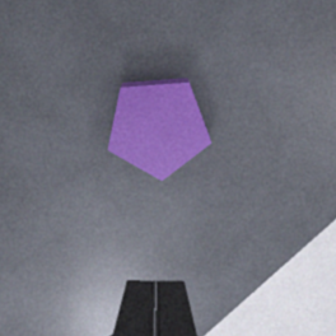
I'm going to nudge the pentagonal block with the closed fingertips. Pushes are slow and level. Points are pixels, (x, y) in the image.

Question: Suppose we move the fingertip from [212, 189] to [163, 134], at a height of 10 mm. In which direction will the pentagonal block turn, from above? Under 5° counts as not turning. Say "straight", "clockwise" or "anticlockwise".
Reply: straight
